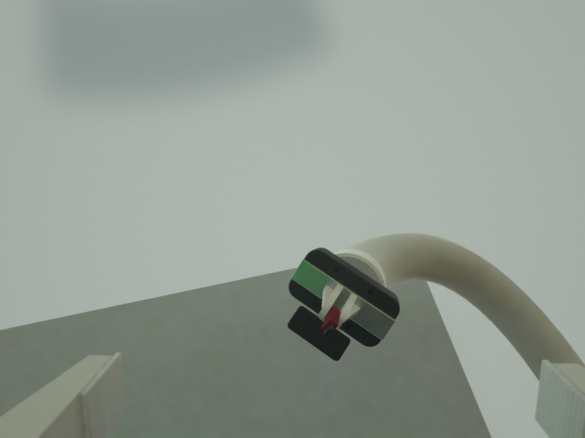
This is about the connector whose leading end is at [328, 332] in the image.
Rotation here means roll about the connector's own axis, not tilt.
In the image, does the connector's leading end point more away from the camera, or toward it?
toward

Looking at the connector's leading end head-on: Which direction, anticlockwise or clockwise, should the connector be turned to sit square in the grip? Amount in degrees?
anticlockwise, 11°
